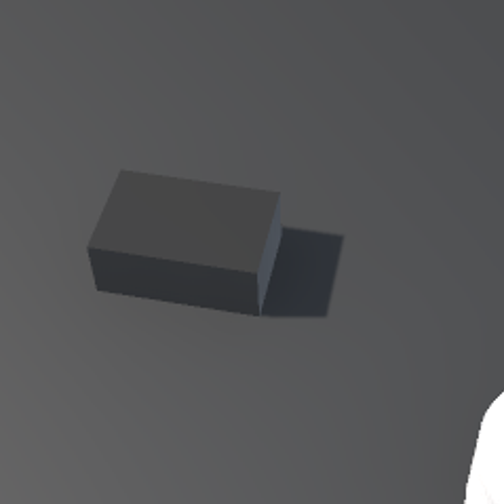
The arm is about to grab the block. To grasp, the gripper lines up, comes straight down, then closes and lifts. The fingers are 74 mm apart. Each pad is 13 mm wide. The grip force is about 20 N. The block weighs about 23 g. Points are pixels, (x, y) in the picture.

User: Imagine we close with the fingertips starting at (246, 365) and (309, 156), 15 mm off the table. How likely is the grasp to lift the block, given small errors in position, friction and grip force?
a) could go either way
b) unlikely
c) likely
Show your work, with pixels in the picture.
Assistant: Way in: clear.
The fingers overlap it by 4 mm from their tips.
Width at the pads: 28 mm
Once gripped, the pads press on it head-on.
Weight: about 23 g
Center of mass: (188, 241), 23 mm horizontally from the middle of where it's gripped
The pads can hold that.
Answer: c
